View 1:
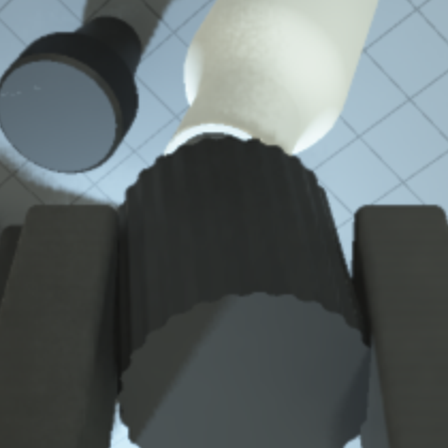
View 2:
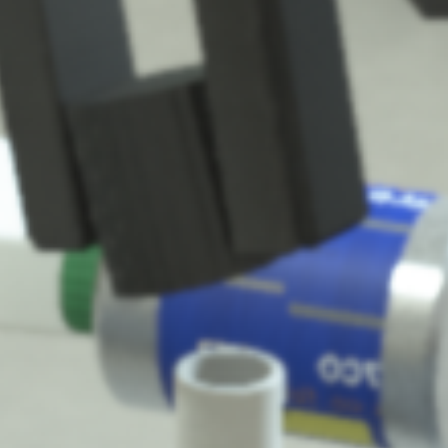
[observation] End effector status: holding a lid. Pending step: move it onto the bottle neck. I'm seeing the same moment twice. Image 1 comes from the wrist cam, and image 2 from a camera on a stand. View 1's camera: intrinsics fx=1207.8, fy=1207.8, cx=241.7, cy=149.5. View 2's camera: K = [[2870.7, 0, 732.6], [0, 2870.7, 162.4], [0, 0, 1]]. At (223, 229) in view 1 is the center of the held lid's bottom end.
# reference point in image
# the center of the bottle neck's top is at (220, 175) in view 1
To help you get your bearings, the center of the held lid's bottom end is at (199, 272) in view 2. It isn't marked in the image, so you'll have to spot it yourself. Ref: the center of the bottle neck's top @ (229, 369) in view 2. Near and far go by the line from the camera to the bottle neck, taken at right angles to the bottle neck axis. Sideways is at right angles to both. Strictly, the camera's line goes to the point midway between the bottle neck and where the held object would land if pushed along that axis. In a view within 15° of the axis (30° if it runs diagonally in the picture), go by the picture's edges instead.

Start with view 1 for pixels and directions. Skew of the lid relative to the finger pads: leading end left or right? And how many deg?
Left, 6 deg

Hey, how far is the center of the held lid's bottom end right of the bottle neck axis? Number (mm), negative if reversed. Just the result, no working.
+2.4

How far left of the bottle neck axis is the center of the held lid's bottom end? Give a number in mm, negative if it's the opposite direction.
-2.4

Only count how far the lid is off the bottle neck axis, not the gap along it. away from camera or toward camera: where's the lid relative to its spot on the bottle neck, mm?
toward camera, 2.4 mm

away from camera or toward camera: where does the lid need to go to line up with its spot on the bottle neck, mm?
away from camera, 2.4 mm

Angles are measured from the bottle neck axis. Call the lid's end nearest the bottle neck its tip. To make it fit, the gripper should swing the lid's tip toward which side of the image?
Right

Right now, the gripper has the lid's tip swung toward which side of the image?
Left
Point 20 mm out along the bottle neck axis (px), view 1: (163, 294)
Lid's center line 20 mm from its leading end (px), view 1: (247, 382)
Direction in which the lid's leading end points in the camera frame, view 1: [-0.10, -0.51, 0.85]
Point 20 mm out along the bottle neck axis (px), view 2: (231, 200)
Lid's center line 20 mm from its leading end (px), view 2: (155, 95)
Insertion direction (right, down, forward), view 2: [-0.07, 0.94, 0.34]
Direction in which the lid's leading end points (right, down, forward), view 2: [0.20, 0.96, 0.18]
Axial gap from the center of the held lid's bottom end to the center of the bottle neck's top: 11.3 mm
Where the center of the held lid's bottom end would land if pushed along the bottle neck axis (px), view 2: (198, 367)
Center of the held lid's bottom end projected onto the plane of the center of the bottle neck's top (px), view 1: (250, 166)

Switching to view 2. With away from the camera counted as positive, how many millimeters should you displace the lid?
-0.7 mm

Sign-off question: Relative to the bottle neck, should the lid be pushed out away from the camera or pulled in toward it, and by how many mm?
In toward the camera, 0.7 mm
